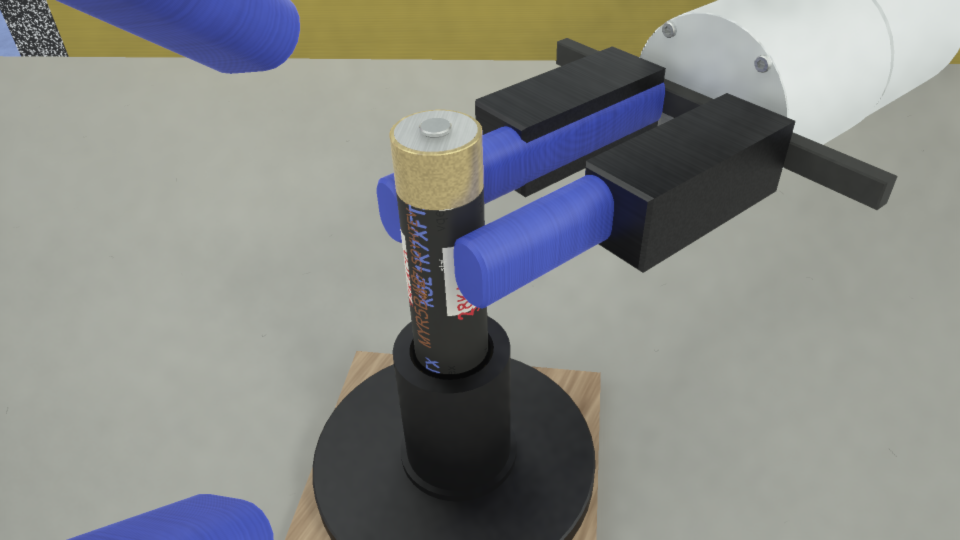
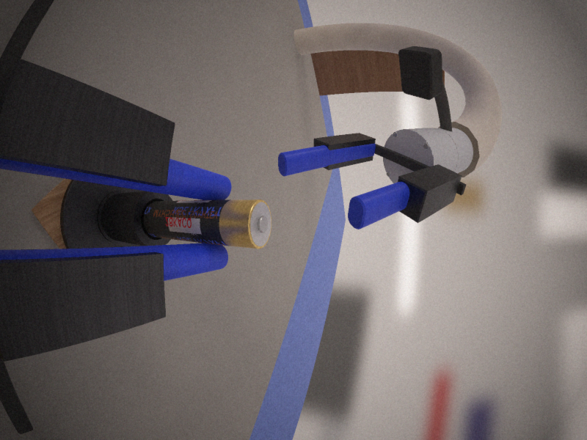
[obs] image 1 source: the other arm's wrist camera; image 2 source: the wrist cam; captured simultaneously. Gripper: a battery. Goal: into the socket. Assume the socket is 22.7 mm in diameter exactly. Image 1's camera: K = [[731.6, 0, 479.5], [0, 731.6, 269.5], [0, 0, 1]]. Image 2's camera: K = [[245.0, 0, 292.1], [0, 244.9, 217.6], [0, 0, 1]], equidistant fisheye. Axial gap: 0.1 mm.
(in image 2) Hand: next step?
It's lined up and straight, so guide it straight in.
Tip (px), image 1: (451, 347)
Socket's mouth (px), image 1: (451, 348)
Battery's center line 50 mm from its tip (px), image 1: (441, 203)
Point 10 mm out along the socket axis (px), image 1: (449, 323)
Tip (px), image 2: (157, 219)
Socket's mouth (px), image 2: (157, 219)
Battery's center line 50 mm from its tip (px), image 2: (223, 222)
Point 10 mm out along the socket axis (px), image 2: (167, 219)
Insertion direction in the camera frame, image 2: [-0.94, -0.03, 0.35]
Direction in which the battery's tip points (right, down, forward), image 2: [-0.94, -0.03, 0.35]
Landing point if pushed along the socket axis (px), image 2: (157, 219)
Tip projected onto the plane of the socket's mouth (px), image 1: (451, 348)
